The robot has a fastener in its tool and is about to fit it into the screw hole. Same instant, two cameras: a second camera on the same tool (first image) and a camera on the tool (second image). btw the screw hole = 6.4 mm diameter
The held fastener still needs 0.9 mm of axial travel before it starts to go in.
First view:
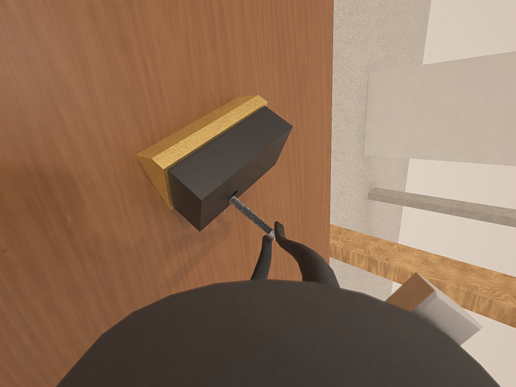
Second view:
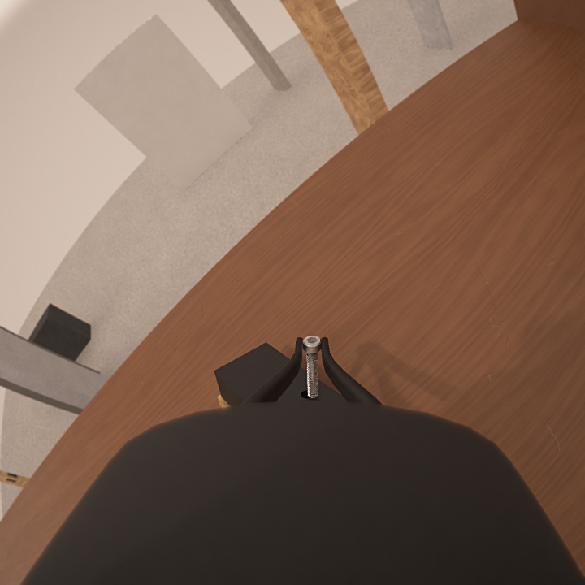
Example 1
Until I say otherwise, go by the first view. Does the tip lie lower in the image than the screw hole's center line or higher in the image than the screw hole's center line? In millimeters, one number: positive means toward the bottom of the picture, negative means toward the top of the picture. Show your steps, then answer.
Tip at [231, 199], screw hole at [234, 193]
Gap along the axis ≈ 0.9 mm
Pushed straight in, it lands at [230, 198]
Its miss has a component of 5.7 px toward the bottom of the picture
Scale that way ≈ 1.48 px/mm
Offset = 5.7 / 1.48 = 3.9 mm
So: 3.9
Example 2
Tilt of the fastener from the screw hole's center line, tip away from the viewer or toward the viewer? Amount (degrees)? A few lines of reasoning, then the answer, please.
If it were straight, the fastener would be seen about 75° from end-on
It's seen about 77° from end-on
Its rear end leans 77 - 75 = 2° away from the viewer, so its tip points toward the viewer
So: Toward, 2°
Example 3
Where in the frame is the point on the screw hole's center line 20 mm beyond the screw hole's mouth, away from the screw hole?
[256, 212]
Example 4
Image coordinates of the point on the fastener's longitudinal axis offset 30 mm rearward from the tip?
[265, 227]
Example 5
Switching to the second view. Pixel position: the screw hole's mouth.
[306, 394]
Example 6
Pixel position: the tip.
[313, 394]
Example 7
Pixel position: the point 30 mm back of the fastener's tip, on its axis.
[312, 354]
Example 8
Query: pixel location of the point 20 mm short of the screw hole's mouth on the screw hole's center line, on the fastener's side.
[305, 369]
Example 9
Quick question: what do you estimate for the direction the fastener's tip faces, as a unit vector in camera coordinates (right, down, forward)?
[0.05, 0.88, 0.48]
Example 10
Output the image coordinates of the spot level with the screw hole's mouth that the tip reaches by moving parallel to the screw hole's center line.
[313, 395]
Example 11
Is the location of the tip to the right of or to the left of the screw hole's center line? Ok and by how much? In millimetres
Right, 3.7 mm
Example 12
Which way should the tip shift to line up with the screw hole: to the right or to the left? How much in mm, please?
Left, 3.7 mm
